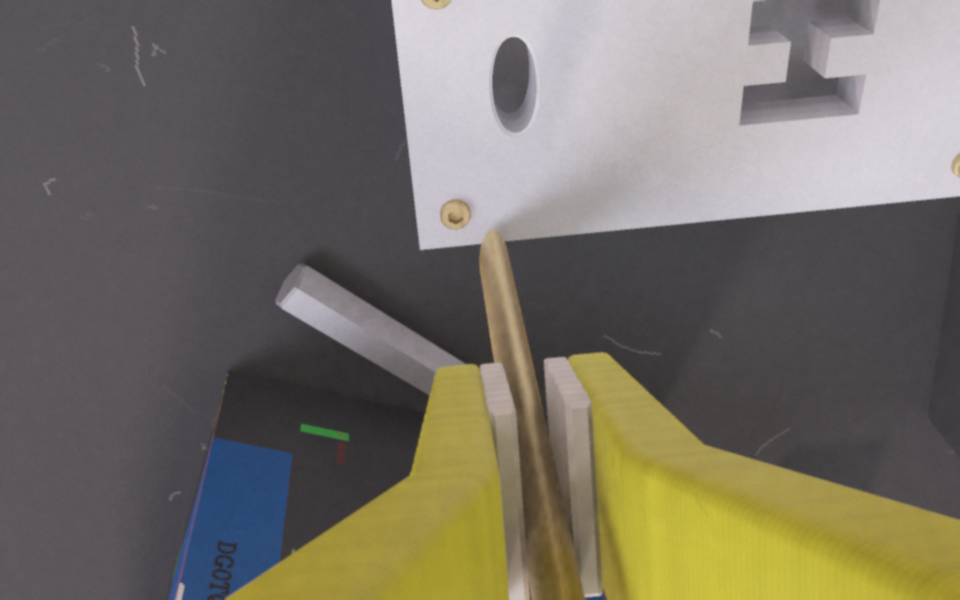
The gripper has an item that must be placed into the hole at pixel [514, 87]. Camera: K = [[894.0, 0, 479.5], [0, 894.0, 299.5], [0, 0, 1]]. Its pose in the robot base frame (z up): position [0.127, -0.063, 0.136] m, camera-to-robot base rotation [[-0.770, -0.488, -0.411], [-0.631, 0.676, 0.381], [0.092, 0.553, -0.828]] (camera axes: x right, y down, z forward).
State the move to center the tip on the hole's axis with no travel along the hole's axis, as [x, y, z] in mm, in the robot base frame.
[15.0, -22.3, 0.0]

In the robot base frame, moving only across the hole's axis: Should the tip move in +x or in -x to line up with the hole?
+x

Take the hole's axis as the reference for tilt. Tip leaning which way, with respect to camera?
Away from the camera.

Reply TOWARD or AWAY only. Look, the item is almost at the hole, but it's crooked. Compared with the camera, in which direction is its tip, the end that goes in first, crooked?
AWAY

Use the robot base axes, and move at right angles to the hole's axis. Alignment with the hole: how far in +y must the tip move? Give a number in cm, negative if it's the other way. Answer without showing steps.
-2.2

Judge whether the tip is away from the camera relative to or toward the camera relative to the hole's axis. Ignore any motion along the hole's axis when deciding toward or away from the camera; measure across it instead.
Away

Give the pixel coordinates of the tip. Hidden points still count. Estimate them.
(494, 263)

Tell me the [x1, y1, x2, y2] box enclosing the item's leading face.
[479, 229, 508, 297]

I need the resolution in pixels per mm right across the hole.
7.6

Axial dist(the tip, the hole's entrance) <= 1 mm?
Yes

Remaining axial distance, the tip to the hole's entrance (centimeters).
0.1 cm

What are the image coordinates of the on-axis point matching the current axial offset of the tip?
(515, 88)

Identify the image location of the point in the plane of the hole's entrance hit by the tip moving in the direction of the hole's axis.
(493, 261)

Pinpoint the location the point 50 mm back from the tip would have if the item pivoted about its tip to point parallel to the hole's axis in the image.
(546, 520)

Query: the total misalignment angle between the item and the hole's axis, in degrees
5 degrees
